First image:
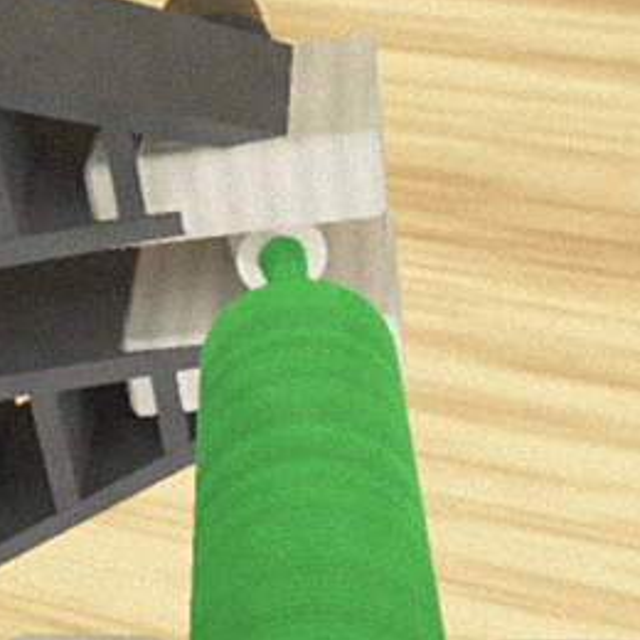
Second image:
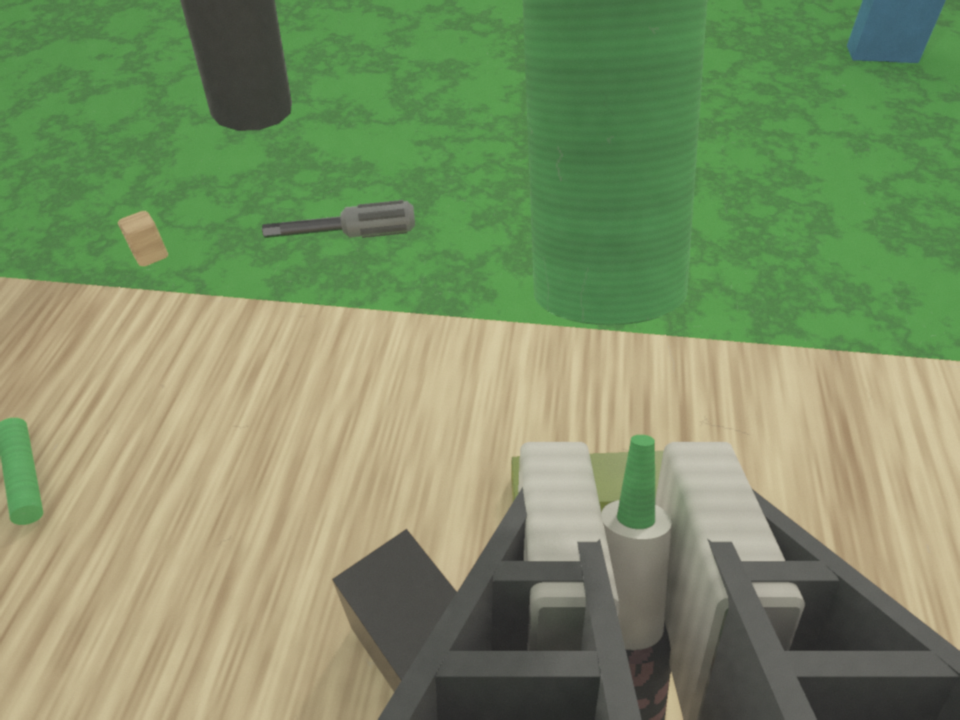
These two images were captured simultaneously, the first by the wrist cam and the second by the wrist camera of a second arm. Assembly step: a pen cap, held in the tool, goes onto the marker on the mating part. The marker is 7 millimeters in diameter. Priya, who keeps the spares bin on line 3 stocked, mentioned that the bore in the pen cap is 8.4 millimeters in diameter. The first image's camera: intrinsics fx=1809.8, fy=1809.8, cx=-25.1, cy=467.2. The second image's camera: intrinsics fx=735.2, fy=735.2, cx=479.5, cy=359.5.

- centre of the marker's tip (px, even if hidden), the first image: (298, 311)
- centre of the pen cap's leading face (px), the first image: (297, 365)
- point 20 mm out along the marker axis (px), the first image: (348, 473)
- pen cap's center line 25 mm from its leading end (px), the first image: (312, 603)
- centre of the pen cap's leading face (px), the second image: (609, 294)
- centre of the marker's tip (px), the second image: (642, 439)
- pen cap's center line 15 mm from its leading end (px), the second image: (611, 91)
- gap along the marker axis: 13.7 mm
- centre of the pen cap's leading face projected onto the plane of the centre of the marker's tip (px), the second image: (599, 448)
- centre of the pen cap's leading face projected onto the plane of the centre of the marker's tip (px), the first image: (267, 263)
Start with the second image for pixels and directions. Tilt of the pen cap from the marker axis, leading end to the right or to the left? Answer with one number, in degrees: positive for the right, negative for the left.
2
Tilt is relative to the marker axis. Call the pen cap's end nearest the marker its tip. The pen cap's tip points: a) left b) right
b
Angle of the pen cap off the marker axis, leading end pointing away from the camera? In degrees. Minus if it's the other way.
7
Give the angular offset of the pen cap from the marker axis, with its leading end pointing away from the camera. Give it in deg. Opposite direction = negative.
7
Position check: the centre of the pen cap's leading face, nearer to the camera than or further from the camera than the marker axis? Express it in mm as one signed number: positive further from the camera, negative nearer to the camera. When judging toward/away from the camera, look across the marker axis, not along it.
-2.3
